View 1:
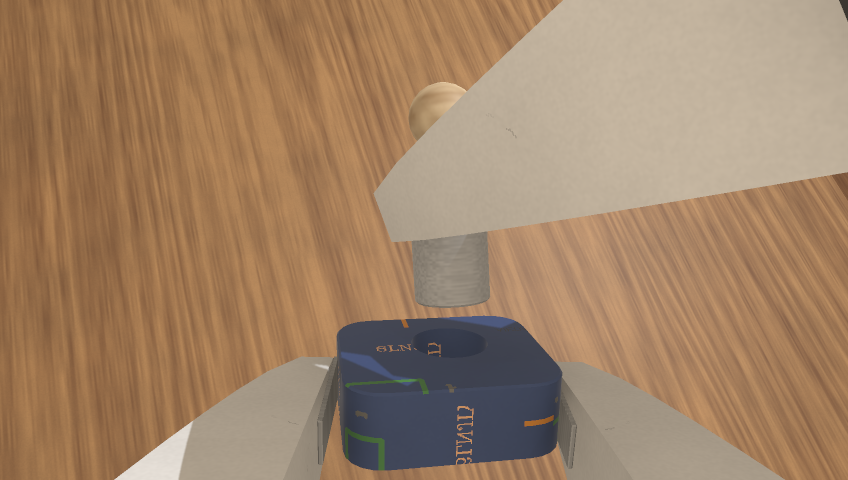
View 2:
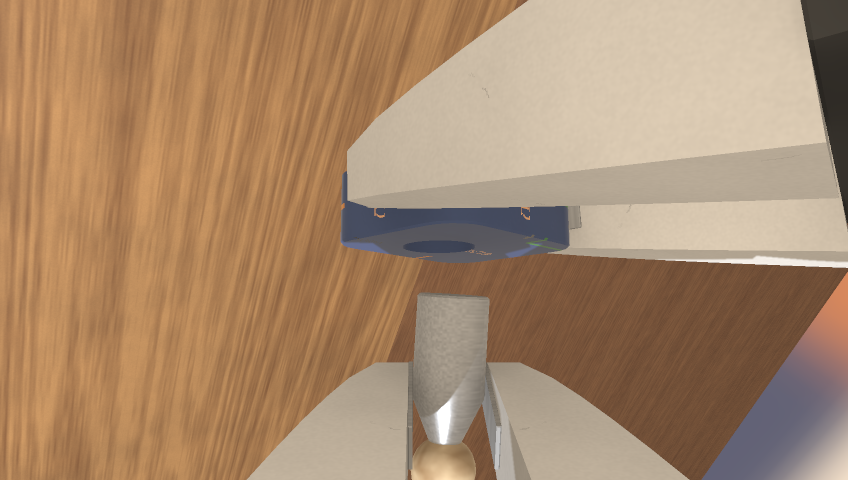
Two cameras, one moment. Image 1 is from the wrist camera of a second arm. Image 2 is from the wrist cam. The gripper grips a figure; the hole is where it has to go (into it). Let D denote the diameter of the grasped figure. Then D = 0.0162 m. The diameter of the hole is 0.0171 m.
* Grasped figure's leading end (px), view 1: (452, 300)
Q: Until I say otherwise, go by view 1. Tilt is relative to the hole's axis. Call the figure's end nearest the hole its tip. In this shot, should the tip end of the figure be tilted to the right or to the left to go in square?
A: It should be tilted to the left.
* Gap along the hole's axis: 11.3 mm
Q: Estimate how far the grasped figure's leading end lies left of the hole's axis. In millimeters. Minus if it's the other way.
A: -0.4
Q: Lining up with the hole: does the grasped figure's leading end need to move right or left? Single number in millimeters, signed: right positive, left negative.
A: -0.4
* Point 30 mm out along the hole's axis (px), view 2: (439, 379)
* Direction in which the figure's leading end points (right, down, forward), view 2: [0.06, -1.00, 0.05]
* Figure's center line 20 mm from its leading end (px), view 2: (448, 384)
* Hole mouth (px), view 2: (439, 247)
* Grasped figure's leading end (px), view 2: (453, 294)
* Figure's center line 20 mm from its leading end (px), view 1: (447, 207)
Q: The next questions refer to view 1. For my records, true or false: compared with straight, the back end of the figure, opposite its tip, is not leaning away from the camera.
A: False
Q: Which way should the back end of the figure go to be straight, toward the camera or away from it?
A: Toward the camera, by 7°.
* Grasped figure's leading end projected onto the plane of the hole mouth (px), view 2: (453, 245)
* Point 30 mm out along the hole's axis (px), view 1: (453, 211)
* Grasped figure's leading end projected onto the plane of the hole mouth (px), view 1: (451, 349)
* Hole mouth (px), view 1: (449, 342)
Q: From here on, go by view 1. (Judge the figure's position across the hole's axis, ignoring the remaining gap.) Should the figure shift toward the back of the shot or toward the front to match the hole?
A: Toward the back
